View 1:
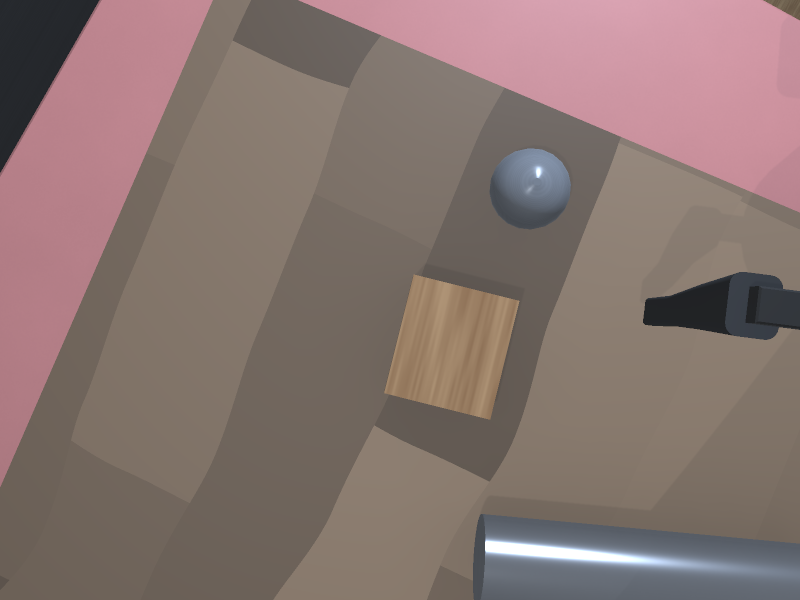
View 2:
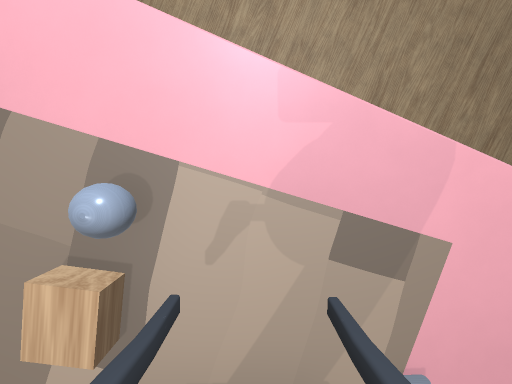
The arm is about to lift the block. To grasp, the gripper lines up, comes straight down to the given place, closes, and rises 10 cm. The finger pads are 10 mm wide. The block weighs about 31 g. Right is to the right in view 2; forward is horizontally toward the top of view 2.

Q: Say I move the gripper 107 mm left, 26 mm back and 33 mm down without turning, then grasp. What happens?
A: It's held firmly, and lifts cleanly.

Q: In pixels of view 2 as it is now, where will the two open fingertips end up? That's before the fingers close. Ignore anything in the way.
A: (43, 311) and (155, 312)

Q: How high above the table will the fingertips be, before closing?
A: 4 mm
